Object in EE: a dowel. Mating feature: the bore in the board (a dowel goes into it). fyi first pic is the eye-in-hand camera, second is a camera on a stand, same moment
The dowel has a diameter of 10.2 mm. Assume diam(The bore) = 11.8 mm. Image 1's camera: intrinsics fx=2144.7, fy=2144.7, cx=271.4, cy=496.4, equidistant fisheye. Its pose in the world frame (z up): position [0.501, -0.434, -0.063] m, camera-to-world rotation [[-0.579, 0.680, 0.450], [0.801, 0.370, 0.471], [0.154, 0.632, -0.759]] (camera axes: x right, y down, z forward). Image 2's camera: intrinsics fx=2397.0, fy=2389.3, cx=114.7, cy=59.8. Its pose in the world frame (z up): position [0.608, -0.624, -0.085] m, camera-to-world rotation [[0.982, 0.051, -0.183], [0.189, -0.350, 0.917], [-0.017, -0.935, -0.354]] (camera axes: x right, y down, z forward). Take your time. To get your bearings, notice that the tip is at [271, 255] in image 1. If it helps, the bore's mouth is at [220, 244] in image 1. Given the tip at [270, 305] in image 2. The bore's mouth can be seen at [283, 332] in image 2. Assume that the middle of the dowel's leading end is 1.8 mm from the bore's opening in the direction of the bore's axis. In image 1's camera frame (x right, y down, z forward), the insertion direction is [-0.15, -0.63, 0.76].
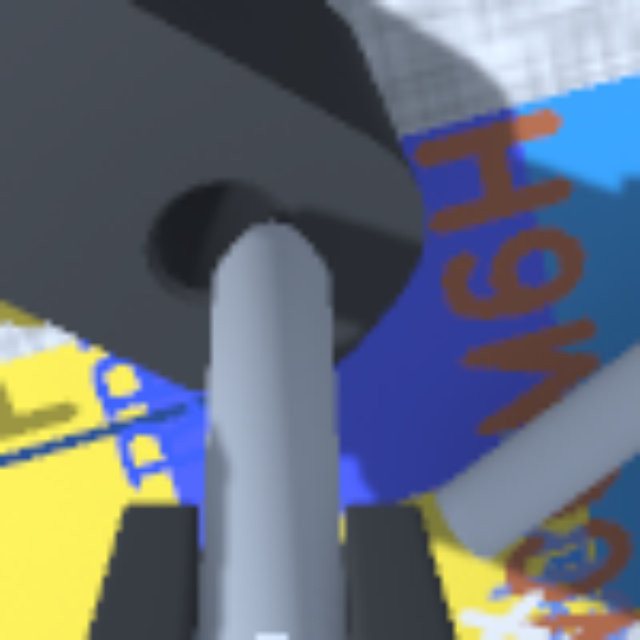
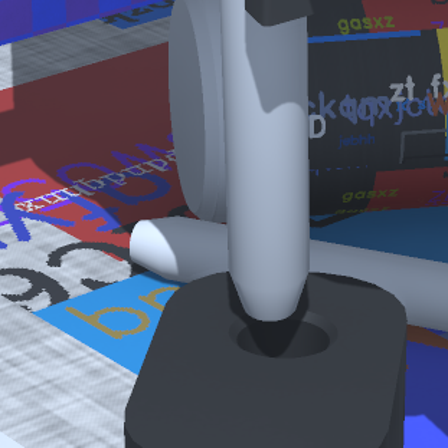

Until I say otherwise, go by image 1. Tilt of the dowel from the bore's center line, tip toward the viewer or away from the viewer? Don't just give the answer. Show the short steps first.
If it were straight, the dowel would be seen about 34° from end-on
It's seen about 27° from end-on
Its tail end leans 34 - 27 = 7° toward the viewer, so its tip points away from the viewer
=> Away
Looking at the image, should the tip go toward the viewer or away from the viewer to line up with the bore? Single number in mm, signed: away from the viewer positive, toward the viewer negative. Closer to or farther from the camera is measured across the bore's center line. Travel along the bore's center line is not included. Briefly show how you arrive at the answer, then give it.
Image 1: tip at [271, 255], bore at [220, 244]
Image 2: tip at [270, 305], bore at [283, 332]
Let g be the gap along the axis, d the offset away from image 1's camera, and s the offset to the right in image 1
s ≈ 4.2 mm
In image 1 it looks 2.1 mm out along the axis: 0.56 g + 0.83 d - 0.02 s = 2.1
In image 2 it looks 3.5 mm out along the axis: 0.89 g + 0.3 d + 0.35 s = 3.5
Solving: g = 1.8 mm, d = 1.4 mm
=> -1.4
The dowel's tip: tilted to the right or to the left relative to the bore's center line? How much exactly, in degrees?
7 degrees right
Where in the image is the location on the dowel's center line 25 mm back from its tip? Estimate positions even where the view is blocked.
[271, 397]
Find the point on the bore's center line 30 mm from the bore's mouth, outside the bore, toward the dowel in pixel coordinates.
[271, 448]
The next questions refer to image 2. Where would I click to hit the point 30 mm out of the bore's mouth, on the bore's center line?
[285, 112]
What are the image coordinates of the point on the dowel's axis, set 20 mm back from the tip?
[267, 175]
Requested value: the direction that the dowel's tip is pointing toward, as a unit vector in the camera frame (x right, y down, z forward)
[0.05, 0.85, 0.52]
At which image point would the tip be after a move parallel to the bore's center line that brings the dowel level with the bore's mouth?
[269, 317]
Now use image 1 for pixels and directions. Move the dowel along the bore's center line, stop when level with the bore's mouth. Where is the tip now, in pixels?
[268, 244]
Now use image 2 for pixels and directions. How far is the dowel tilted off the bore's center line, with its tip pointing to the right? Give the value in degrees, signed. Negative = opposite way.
+1
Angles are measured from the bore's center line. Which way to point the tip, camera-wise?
Toward the camera.
